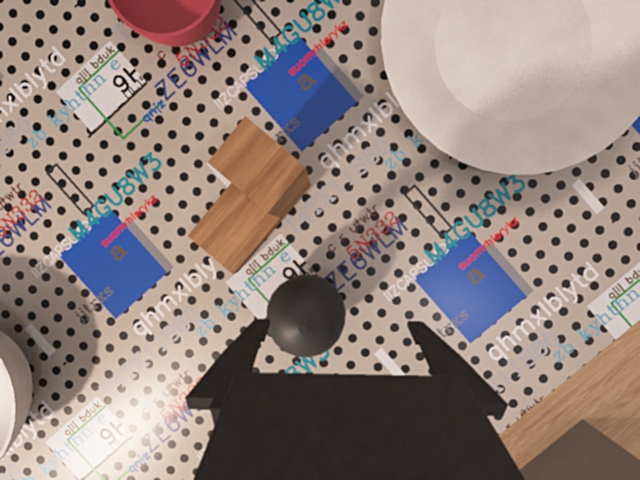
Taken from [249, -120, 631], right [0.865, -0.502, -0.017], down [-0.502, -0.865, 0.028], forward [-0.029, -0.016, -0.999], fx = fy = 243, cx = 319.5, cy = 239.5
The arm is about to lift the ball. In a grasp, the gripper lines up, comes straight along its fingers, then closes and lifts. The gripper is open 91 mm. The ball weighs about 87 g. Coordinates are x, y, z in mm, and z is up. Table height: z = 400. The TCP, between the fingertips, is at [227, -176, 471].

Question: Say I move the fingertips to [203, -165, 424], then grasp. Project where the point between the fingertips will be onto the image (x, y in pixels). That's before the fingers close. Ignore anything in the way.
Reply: [304, 305]

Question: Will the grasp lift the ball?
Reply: Yes

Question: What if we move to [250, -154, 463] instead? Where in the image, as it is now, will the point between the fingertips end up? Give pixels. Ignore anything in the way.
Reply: [349, 274]

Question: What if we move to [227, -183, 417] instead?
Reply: [338, 306]

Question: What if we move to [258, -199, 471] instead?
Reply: [395, 329]

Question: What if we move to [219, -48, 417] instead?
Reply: [254, 179]

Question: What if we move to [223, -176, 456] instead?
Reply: [332, 317]

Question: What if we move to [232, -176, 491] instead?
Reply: [346, 330]

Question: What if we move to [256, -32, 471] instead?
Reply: [265, 110]

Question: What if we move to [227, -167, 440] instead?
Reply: [330, 297]
